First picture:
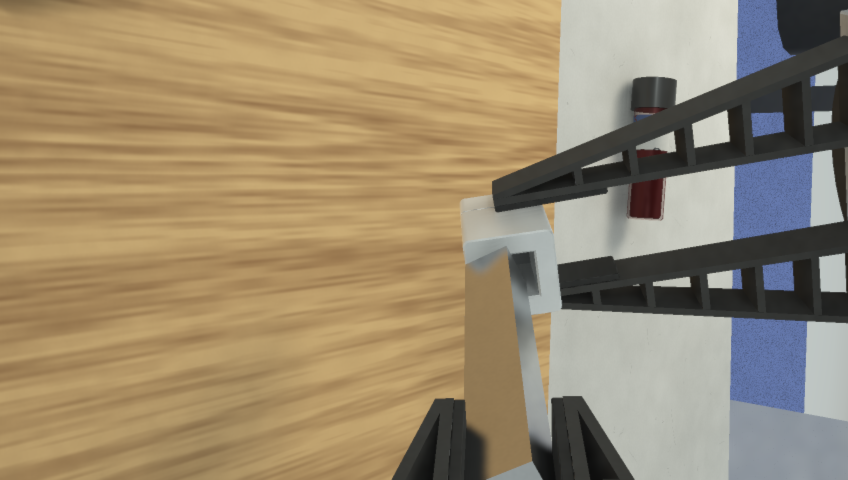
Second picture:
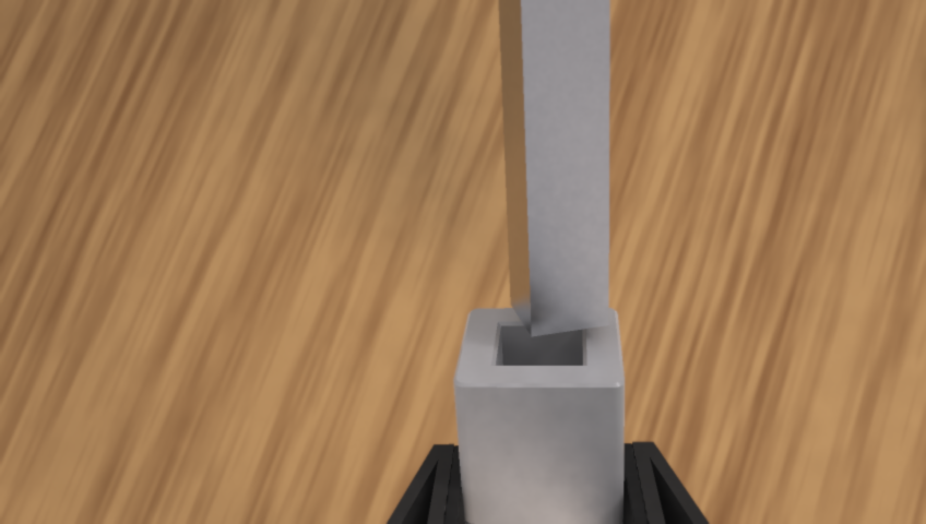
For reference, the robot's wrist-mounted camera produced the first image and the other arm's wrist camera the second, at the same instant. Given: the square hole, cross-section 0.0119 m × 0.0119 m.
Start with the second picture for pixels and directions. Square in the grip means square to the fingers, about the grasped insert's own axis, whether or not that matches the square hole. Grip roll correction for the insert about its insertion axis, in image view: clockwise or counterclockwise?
clockwise

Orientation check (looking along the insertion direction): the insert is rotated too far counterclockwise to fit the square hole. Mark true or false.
True

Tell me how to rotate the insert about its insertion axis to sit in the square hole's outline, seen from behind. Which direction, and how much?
Clockwise, 18 degrees

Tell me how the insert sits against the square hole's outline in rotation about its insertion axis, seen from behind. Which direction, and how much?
Counterclockwise, 18 degrees

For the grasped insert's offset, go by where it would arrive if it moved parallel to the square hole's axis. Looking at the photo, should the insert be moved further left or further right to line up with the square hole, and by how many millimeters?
Further left, 3 mm

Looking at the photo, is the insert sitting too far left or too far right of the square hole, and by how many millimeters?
Too far right, 3 mm

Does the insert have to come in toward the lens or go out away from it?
in

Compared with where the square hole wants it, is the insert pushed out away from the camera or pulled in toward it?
Pushed out

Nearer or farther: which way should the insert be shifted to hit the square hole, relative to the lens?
Nearer

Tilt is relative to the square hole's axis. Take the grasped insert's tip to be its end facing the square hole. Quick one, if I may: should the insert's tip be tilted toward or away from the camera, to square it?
Away
